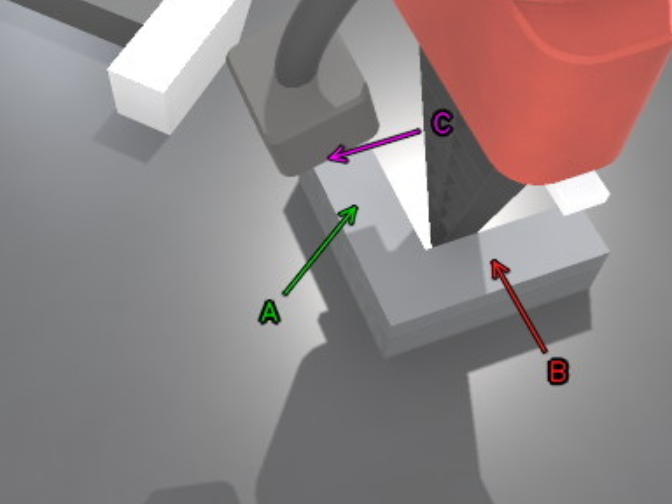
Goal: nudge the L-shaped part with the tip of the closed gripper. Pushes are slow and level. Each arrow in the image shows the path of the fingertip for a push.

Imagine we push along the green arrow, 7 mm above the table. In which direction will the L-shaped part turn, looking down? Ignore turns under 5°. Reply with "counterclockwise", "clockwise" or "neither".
clockwise

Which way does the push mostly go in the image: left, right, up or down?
up

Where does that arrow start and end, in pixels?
From (285, 293) to (354, 208)
